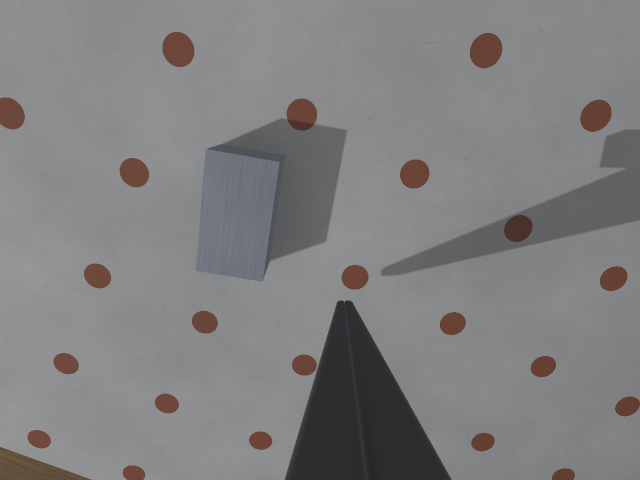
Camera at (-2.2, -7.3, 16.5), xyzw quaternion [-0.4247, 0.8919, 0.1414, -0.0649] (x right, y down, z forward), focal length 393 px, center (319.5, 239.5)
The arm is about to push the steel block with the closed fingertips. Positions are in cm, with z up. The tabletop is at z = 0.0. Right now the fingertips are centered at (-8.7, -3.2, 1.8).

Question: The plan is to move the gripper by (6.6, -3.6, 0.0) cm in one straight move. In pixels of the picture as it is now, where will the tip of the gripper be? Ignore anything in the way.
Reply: (311, 118)

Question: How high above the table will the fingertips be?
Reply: 1.8 cm

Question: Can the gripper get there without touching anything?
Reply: Yes
